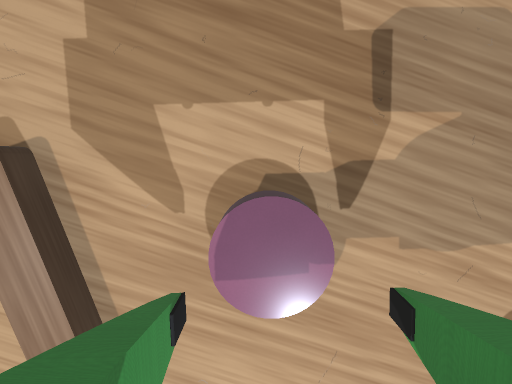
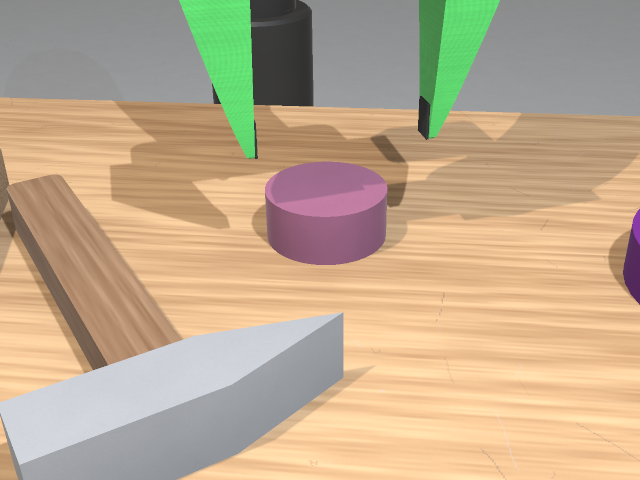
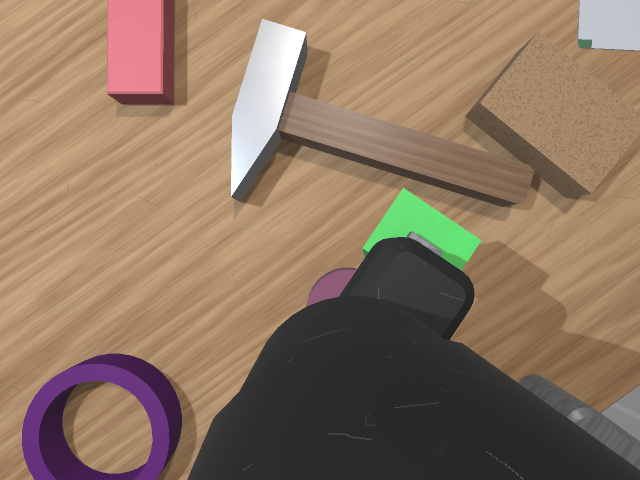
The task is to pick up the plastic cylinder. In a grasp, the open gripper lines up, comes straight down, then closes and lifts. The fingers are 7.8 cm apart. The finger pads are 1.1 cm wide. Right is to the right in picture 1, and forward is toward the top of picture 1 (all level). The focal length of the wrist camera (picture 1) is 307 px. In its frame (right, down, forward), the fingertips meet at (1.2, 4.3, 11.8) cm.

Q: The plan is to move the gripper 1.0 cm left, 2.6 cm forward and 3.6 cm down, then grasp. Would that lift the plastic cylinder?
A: Yes.
